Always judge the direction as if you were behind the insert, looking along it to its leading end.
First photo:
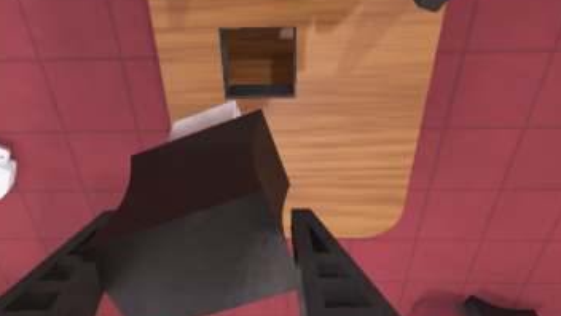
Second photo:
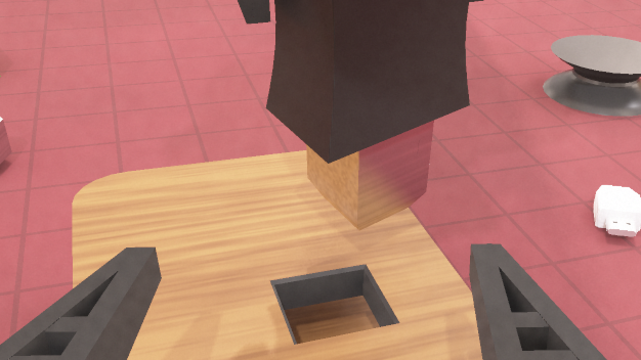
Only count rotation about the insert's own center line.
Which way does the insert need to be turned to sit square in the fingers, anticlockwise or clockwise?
Clockwise
